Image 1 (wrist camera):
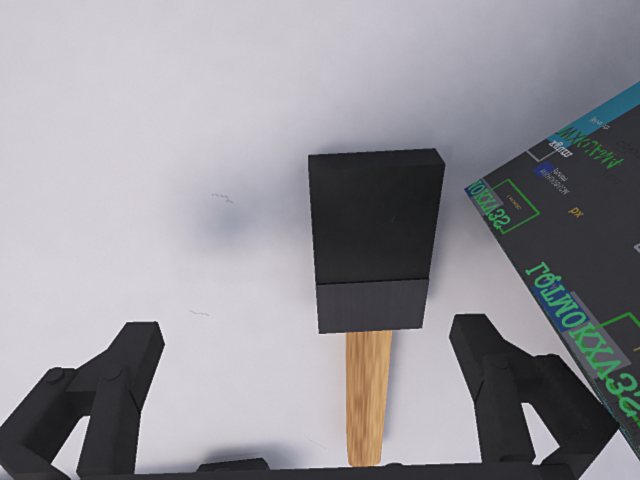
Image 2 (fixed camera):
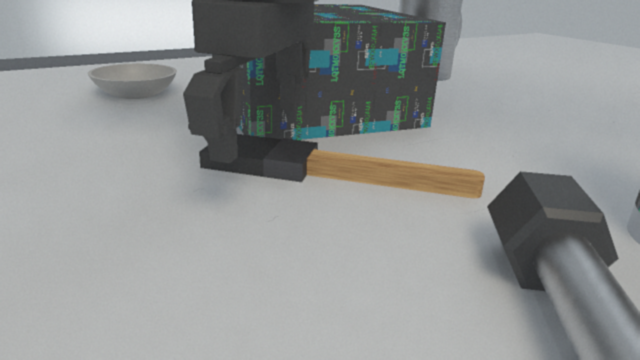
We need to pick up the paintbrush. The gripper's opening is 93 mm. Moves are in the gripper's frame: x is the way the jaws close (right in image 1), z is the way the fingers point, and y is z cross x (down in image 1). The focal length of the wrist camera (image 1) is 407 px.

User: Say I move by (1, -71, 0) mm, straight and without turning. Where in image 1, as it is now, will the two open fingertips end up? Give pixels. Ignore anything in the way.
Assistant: (95, 111) and (515, 107)

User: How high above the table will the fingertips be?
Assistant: 34 mm

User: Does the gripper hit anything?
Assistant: Yes.
